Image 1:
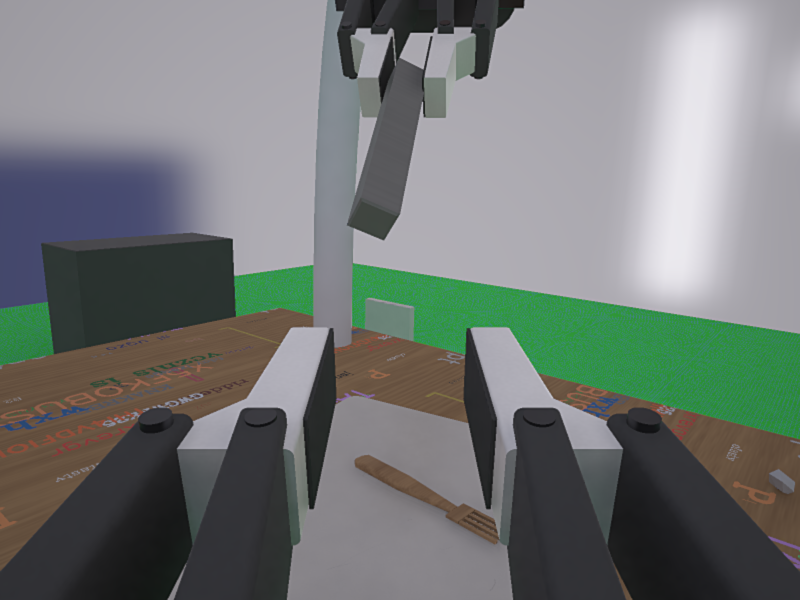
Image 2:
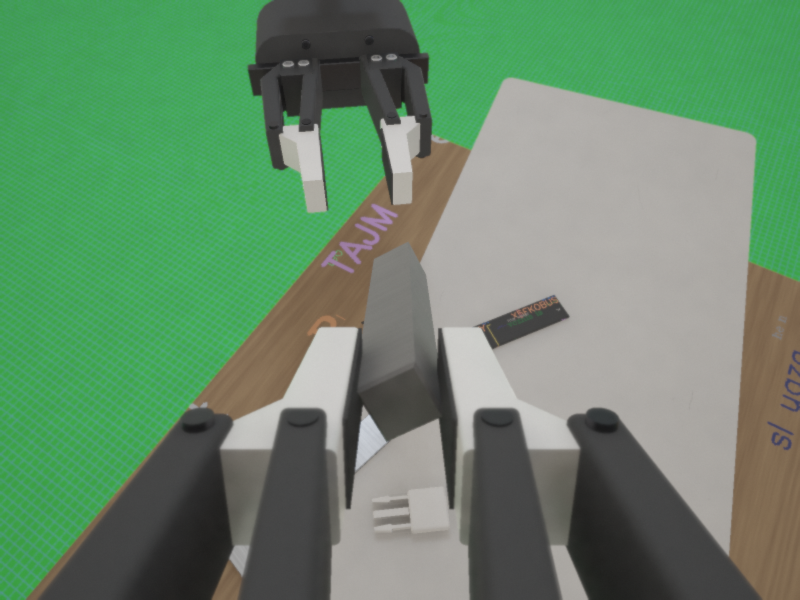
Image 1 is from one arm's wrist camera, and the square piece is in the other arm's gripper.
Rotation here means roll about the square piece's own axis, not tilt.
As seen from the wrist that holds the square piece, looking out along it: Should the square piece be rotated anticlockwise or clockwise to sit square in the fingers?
Clockwise
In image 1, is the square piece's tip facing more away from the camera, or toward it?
Toward
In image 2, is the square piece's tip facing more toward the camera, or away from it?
Away
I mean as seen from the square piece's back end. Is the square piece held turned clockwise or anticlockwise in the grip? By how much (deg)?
Anticlockwise, 28 degrees
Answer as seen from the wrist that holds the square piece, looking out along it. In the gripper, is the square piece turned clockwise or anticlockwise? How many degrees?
Anticlockwise, 28 degrees
